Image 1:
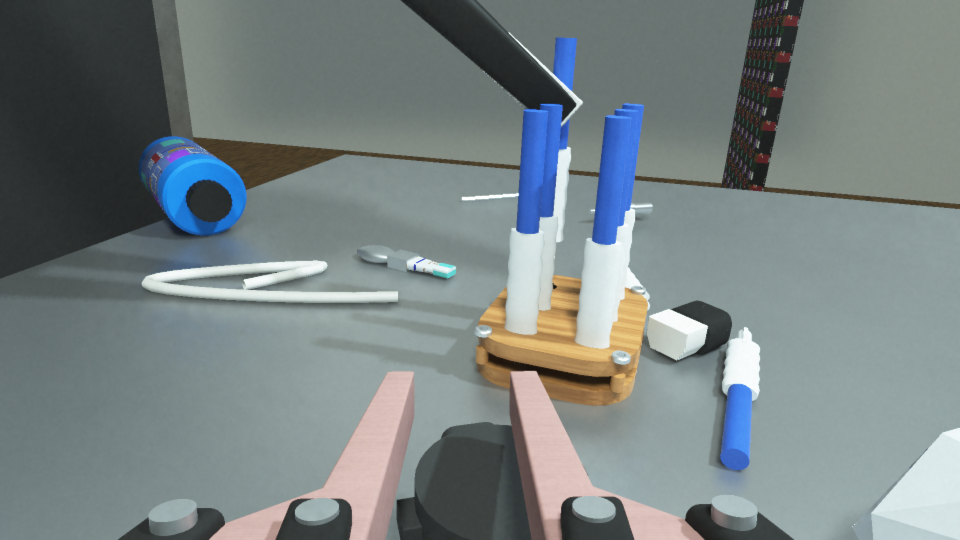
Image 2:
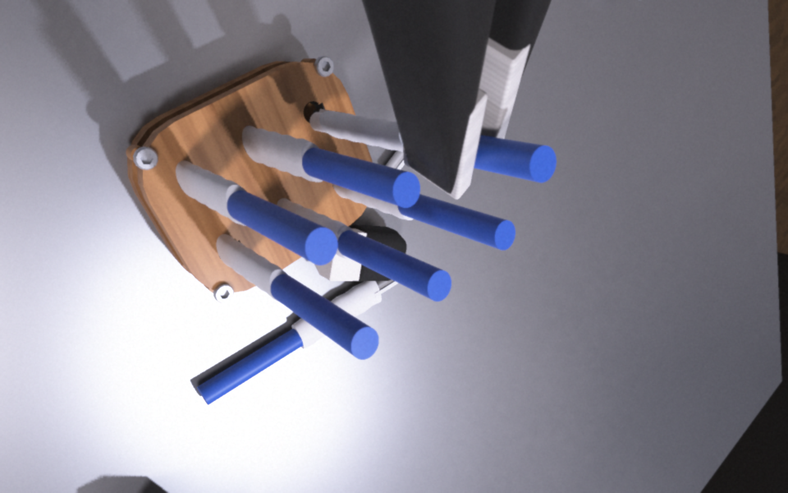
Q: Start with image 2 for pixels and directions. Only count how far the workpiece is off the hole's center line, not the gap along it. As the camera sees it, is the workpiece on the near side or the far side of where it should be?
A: the near side

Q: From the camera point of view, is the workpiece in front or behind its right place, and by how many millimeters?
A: In front, 4.4 mm

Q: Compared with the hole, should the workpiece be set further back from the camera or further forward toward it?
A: Further back

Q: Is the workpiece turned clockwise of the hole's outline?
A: No.

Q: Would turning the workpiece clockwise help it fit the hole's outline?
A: Yes.

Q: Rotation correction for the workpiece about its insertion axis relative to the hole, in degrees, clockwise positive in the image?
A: +40

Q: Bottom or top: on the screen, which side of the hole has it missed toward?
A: bottom

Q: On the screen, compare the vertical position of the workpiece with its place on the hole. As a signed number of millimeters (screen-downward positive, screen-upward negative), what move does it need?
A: -2.6 mm

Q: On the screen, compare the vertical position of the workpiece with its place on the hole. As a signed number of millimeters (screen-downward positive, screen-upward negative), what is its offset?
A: +2.6 mm
